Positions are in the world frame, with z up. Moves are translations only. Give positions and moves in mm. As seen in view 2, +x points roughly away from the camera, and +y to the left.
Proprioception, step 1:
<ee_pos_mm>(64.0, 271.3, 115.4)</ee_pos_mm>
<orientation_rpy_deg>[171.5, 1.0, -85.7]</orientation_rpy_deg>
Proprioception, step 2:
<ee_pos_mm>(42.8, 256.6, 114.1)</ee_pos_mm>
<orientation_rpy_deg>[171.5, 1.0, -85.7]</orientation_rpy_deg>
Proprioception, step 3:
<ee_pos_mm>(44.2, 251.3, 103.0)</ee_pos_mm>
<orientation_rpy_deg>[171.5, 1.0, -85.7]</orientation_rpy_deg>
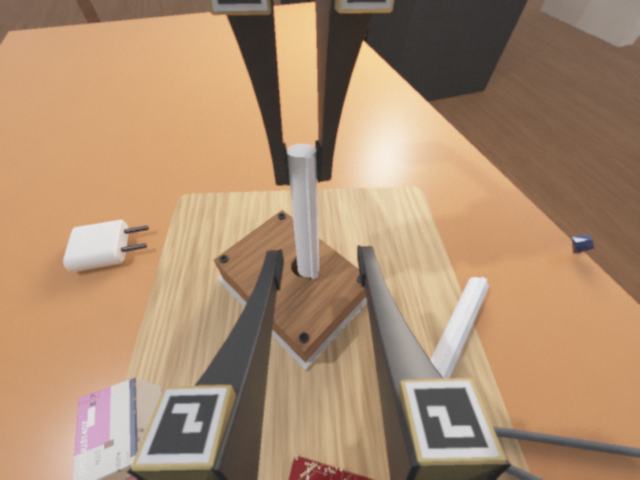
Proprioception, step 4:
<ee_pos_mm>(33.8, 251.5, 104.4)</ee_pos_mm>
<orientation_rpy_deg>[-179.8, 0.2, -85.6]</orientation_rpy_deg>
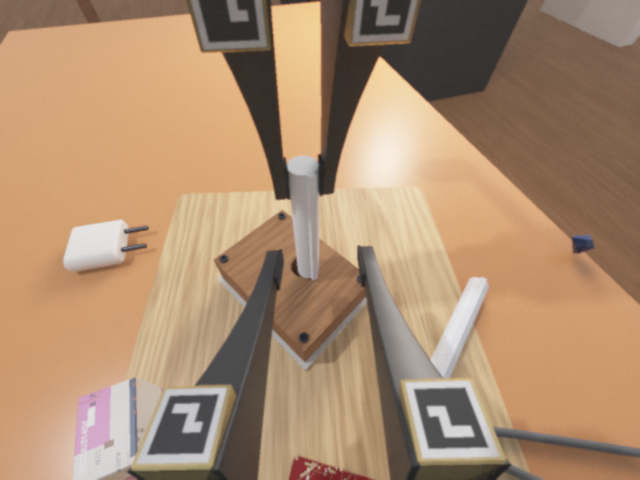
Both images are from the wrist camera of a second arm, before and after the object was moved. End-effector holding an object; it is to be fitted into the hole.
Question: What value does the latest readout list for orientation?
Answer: [-179.8, 0.2, -85.6]
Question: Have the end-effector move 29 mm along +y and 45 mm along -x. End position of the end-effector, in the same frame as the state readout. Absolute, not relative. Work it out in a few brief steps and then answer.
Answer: Now at (33.8, 251.5, 104.4)
Move by (-45.0, 29.0, 0.0)
x: 33.8 - 45.0 = -11.2
y: 251.5 + 29.0 = 280.5
z: 104.4 + 0.0 = 104.4
=> (-11.2, 280.5, 104.4)
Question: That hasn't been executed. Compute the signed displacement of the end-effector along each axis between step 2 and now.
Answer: (-9.0, -5.1, -9.7)
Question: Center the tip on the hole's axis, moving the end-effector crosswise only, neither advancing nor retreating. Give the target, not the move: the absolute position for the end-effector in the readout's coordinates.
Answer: (38.5, 255.6, 104.4)
